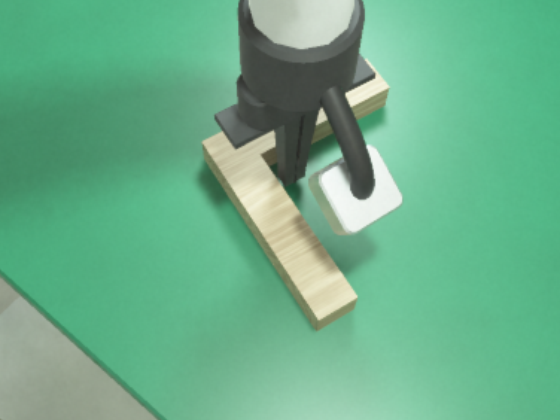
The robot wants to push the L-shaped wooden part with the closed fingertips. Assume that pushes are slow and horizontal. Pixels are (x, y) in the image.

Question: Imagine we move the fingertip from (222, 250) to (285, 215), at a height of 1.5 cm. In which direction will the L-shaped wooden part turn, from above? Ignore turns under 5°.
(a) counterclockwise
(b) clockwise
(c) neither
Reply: a
